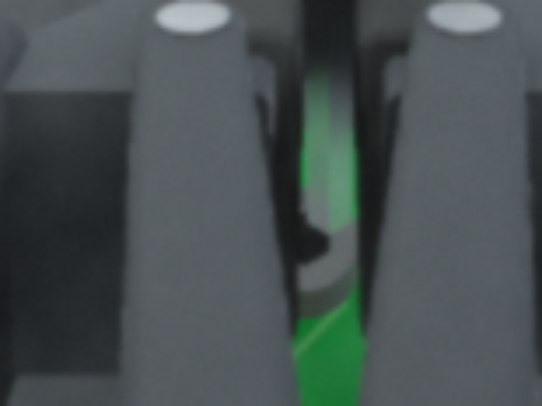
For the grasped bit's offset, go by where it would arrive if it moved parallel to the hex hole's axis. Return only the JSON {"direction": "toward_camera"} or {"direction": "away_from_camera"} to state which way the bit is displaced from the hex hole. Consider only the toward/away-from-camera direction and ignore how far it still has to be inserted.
{"direction": "away_from_camera"}

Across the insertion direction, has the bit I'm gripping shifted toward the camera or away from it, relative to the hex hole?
It has shifted away from the camera.

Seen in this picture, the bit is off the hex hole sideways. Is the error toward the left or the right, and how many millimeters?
Toward the right, 2.4 mm
